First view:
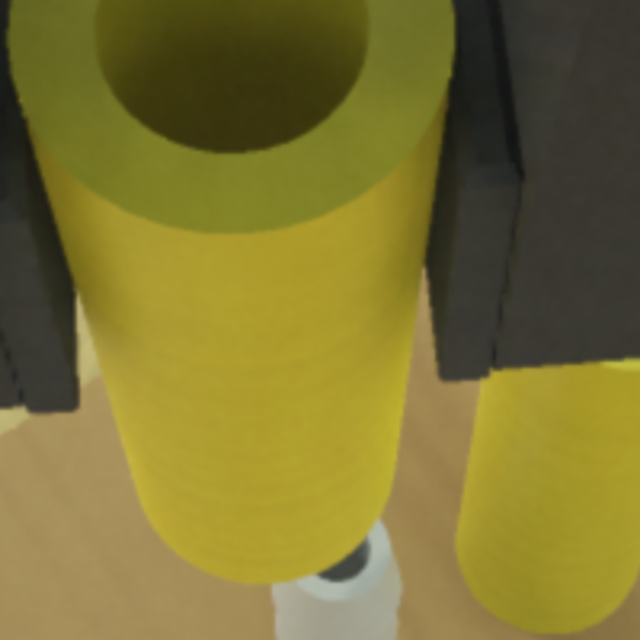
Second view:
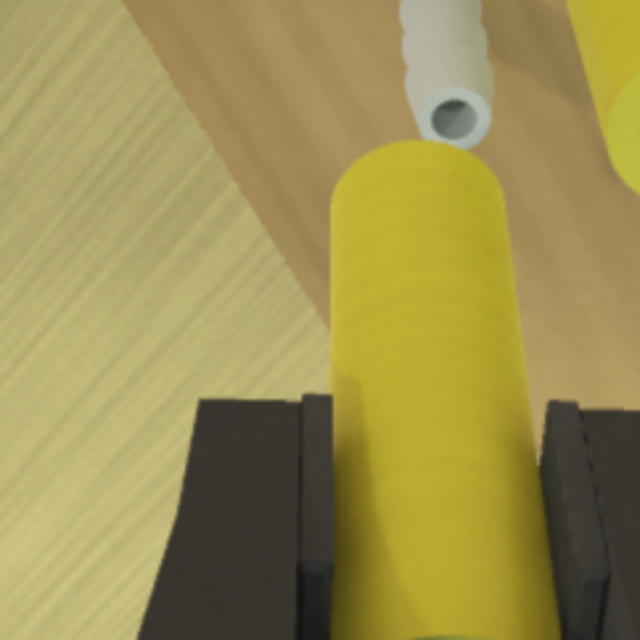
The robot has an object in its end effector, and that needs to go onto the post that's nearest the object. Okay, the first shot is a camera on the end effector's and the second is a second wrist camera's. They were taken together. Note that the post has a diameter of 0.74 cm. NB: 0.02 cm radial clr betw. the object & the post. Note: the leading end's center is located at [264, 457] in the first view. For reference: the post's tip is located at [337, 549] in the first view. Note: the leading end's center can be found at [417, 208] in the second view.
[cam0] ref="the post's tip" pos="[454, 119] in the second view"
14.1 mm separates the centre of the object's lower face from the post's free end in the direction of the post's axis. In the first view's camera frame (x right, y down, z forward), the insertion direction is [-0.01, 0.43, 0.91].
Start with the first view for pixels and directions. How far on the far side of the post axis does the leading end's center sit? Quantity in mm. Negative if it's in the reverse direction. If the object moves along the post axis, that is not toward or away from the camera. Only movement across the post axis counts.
0.0
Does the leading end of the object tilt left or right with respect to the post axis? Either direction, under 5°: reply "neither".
neither
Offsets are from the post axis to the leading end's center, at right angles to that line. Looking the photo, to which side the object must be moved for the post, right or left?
Right
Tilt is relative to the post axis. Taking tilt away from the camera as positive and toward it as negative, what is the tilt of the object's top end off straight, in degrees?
-6°
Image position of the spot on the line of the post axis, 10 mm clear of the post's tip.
[337, 484]
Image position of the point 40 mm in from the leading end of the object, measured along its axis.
[236, 91]
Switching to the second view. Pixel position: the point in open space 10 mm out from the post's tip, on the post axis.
[462, 183]
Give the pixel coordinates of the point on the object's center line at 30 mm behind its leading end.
[436, 513]
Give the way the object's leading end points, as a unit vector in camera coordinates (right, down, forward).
[0.01, -0.60, 0.80]
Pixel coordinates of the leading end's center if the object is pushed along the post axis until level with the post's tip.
[409, 116]
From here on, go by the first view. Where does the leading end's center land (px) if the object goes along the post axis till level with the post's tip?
[271, 552]
